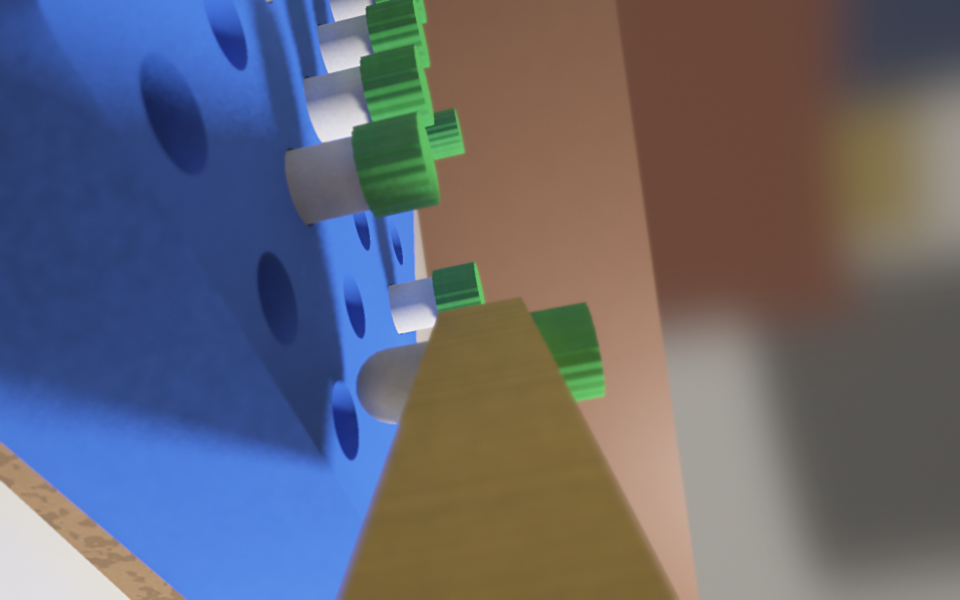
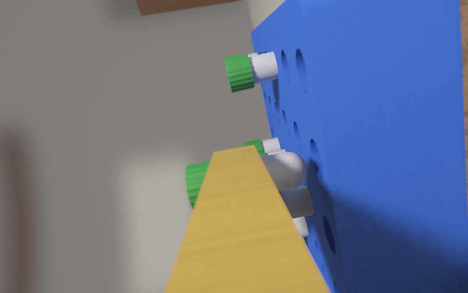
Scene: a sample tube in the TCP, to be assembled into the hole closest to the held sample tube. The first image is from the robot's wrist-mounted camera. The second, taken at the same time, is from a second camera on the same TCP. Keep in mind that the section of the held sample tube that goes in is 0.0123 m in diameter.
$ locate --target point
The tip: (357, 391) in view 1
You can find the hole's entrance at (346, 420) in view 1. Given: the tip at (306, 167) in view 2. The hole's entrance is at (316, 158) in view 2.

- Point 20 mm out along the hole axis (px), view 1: (465, 396)
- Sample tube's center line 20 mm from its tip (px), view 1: (478, 369)
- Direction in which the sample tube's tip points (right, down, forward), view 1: [-0.98, 0.18, 0.05]
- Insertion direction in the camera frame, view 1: [-0.98, 0.20, 0.08]
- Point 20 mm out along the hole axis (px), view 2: (254, 172)
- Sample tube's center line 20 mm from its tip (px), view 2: (246, 178)
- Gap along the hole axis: 2.9 mm
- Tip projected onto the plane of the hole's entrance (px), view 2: (315, 165)
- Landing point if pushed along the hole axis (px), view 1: (340, 395)
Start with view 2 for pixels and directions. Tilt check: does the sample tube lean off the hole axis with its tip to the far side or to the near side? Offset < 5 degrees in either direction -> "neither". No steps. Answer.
neither
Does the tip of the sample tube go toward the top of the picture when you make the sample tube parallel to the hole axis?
Yes
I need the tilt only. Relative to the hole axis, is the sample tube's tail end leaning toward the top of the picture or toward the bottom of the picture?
Up
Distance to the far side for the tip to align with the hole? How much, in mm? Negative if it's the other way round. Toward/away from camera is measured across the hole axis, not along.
-3.7
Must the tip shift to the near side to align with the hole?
Yes
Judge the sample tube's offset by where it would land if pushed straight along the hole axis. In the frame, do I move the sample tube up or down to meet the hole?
up
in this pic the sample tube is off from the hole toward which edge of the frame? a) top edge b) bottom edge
b
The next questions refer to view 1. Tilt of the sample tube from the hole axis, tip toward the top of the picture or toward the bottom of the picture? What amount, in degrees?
1 degree up
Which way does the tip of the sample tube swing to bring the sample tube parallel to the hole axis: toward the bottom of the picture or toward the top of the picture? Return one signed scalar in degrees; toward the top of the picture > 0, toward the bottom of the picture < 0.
-1
